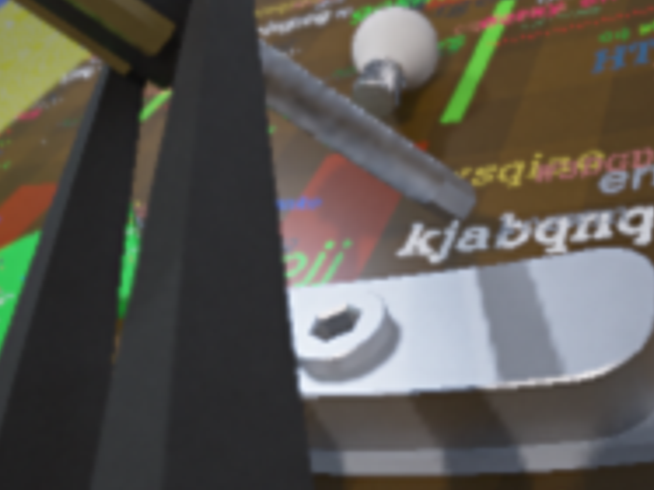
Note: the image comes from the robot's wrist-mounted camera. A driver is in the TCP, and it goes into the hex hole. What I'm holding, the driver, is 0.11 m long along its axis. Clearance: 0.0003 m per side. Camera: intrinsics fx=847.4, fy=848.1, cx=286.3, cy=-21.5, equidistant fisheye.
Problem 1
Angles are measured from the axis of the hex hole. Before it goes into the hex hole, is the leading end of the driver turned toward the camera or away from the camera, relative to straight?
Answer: away

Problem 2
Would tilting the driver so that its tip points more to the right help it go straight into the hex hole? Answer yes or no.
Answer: no

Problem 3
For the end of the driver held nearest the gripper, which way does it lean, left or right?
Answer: left

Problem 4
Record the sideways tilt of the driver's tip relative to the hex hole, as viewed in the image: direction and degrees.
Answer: Right, 28°

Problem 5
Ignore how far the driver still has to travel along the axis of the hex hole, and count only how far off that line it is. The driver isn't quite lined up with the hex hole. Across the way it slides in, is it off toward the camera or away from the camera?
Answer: away

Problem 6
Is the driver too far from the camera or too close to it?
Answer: Too far from the camera, by 15 mm.

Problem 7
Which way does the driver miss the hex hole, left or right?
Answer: right

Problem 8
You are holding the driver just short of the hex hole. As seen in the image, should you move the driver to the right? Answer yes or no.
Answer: No

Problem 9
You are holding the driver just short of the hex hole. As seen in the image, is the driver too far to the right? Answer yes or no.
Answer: Yes
